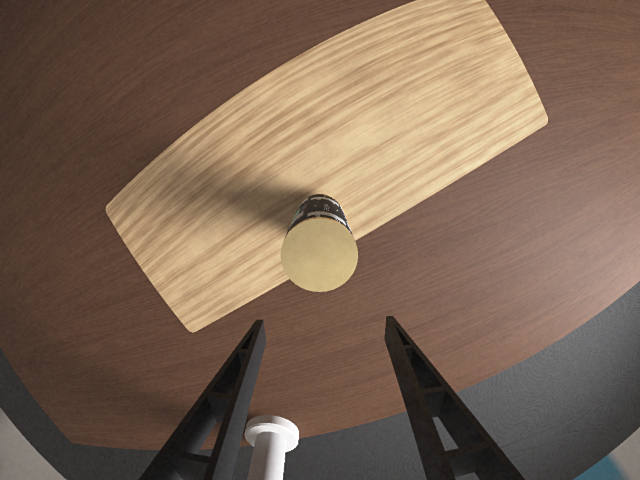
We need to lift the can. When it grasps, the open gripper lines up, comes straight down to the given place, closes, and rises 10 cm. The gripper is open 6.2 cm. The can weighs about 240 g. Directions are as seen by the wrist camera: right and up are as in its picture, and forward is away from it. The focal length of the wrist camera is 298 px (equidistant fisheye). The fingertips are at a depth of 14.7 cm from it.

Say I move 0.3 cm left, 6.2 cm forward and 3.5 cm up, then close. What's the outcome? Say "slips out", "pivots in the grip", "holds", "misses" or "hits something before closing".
holds
